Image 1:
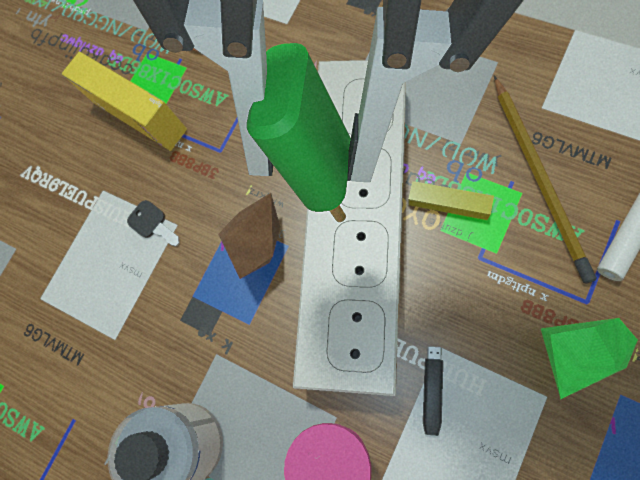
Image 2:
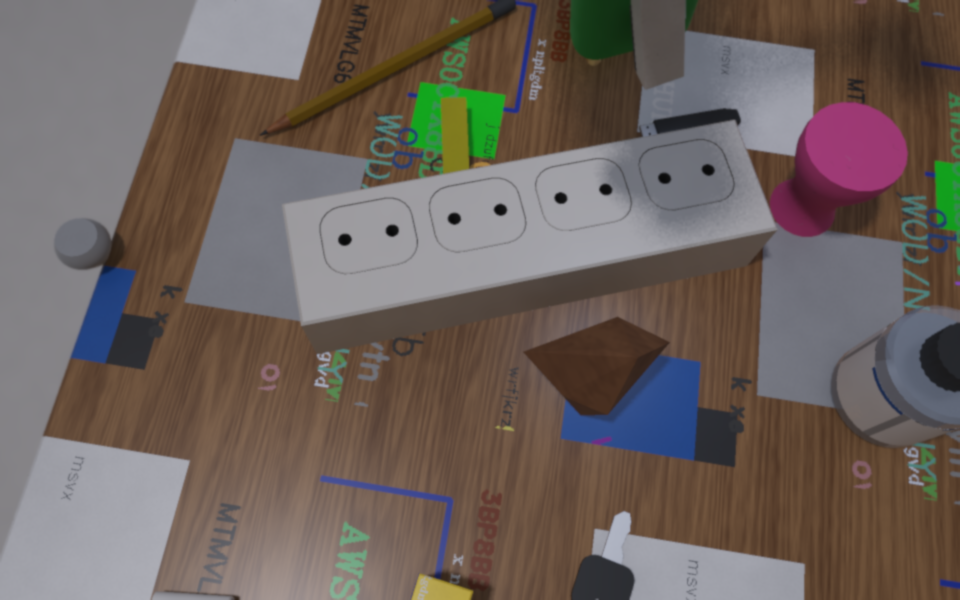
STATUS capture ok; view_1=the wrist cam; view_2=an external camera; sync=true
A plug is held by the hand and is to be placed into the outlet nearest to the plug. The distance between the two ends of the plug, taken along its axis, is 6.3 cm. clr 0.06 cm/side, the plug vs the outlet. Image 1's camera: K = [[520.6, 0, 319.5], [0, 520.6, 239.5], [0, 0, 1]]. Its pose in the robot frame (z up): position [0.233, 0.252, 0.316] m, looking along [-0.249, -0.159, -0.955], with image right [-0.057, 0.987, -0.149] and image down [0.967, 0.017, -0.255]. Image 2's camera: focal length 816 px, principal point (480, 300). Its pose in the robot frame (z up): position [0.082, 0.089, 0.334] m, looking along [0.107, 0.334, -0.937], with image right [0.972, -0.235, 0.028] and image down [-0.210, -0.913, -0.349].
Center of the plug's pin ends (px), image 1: (343, 195)
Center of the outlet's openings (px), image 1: (360, 253)
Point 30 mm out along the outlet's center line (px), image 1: (355, 239)
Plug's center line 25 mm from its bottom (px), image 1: (320, 159)
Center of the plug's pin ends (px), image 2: (624, 51)
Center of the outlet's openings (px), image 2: (583, 193)
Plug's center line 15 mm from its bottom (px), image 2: (628, 29)
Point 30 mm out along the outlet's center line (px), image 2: (595, 156)
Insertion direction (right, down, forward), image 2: [-0.03, 0.35, 0.94]
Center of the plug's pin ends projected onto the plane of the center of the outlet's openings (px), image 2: (581, 193)
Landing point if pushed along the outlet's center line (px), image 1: (361, 251)
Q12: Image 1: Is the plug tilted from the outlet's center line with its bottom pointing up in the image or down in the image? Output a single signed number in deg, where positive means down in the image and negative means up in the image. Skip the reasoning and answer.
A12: 11
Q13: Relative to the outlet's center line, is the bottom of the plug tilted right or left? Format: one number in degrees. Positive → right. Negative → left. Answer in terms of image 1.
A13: 11
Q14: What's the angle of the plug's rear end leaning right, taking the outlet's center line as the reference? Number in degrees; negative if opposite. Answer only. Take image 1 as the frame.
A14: -11
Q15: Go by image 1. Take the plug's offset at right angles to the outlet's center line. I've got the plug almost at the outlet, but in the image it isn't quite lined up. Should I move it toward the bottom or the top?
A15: bottom
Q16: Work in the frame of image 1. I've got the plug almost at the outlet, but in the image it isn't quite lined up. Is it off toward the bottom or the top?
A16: top
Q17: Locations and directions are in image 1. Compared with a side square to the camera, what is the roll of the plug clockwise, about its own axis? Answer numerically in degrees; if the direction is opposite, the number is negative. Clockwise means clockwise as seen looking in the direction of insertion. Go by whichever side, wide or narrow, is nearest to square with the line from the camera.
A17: 32
